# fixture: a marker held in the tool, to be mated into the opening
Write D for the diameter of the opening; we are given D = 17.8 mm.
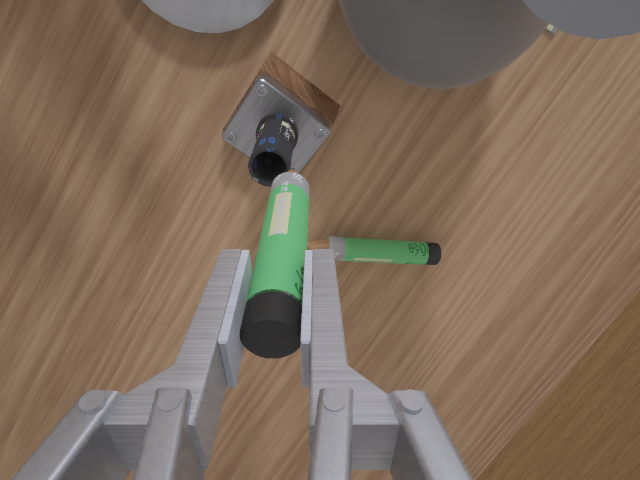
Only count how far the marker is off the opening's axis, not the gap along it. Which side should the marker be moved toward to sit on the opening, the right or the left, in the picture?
left
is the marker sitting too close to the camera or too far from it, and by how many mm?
too close to the camera, 4.8 mm
